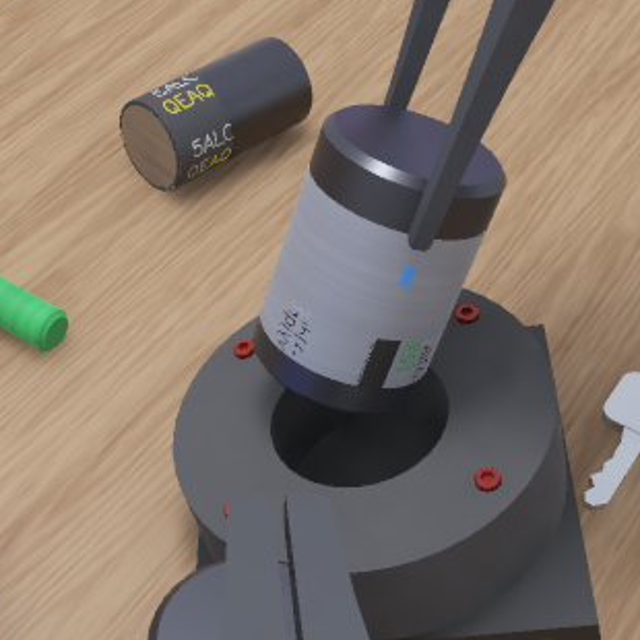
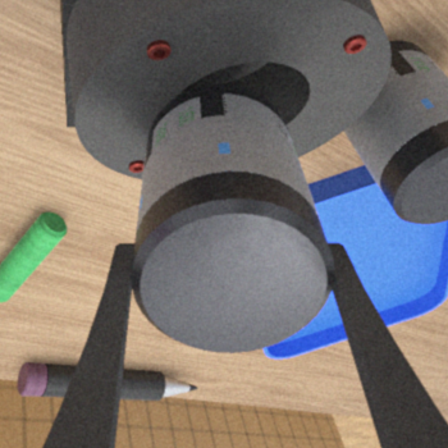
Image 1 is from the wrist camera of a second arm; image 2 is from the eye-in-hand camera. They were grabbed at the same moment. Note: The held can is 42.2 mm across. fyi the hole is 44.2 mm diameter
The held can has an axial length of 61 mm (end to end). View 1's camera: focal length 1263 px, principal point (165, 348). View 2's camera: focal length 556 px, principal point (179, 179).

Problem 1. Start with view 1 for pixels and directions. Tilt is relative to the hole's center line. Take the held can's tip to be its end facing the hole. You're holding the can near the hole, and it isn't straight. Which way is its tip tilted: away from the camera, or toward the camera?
toward
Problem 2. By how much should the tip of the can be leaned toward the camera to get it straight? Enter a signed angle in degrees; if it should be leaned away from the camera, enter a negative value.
-9°
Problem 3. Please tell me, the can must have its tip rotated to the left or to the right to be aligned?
To the right.
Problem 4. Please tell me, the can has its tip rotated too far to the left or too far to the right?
Too far to the left.
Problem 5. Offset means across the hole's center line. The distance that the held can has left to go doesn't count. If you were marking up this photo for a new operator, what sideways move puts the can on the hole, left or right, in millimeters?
Right, 2 mm
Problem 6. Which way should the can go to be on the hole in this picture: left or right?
right
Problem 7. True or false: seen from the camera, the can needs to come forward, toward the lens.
True
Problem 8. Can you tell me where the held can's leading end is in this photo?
(332, 366)
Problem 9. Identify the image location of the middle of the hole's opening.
(357, 415)
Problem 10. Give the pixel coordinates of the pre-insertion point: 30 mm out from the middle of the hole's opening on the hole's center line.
(332, 331)
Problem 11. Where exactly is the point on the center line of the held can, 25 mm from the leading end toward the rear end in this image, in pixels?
(365, 280)
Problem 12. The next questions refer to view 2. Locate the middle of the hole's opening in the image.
(238, 109)
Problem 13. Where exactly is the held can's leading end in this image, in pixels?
(217, 147)
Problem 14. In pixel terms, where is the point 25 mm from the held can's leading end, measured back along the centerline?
(222, 193)
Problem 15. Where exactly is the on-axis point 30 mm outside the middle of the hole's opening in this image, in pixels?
(261, 198)
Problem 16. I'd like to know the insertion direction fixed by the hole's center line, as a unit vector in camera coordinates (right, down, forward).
[-0.17, -0.88, 0.44]
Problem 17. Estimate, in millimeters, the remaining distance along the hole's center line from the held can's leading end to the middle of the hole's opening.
10 mm
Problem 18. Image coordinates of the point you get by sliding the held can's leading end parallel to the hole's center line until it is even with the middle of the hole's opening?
(210, 118)
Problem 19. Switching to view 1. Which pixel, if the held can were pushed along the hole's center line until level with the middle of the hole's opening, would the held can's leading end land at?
(341, 394)
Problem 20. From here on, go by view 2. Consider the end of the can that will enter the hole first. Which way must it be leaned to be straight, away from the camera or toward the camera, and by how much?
Toward the camera, 33°
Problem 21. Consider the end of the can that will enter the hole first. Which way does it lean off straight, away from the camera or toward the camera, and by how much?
Away from the camera, 33°
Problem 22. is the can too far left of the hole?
yes
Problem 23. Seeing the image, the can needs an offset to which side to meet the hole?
The right
